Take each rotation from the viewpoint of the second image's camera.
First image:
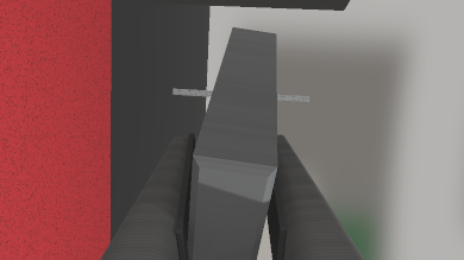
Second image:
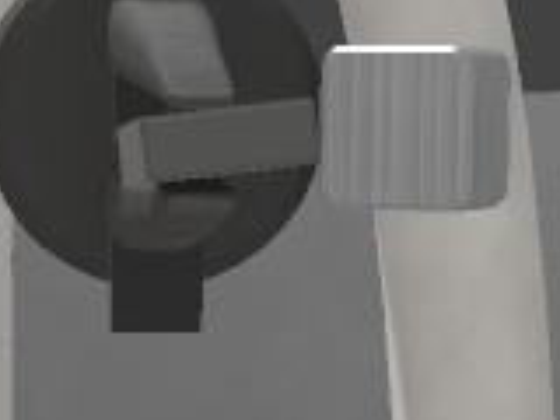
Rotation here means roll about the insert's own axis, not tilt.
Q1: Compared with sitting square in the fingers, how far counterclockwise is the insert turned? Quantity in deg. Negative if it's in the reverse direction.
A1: 7.0
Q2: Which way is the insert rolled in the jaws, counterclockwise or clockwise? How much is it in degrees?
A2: 7.0° counterclockwise
